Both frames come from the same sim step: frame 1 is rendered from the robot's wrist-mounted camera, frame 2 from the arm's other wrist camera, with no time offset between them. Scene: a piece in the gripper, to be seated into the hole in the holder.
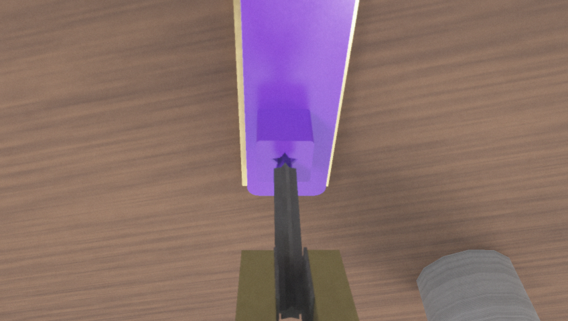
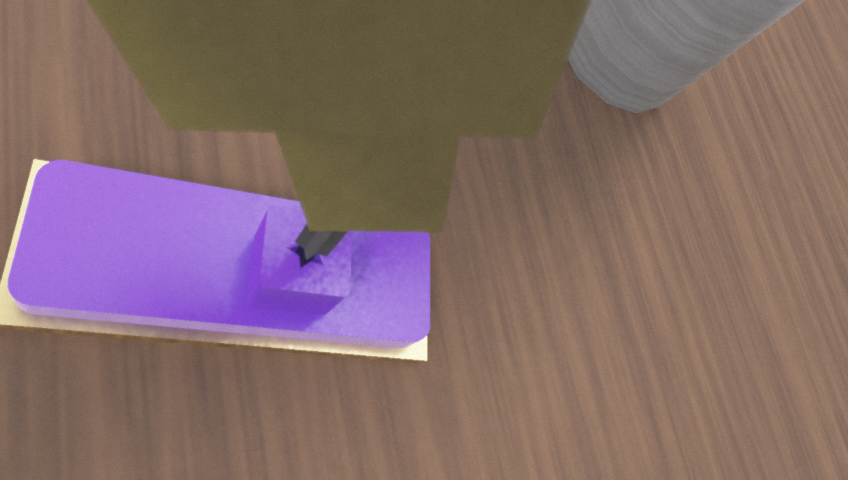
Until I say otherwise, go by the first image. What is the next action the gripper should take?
It's lined up and straight, so push it straight in.
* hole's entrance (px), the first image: (284, 162)
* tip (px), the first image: (284, 170)
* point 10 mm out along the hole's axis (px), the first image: (285, 181)
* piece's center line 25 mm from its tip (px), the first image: (287, 223)
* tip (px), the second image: (312, 244)
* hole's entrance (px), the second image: (308, 250)
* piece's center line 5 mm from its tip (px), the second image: (318, 237)
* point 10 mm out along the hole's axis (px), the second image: (319, 237)
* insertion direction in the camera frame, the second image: [-0.40, 0.34, 0.85]
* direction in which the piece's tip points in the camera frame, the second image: [-0.40, 0.34, 0.85]
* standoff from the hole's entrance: 4.8 mm
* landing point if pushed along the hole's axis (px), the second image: (308, 250)
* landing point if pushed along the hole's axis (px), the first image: (284, 162)
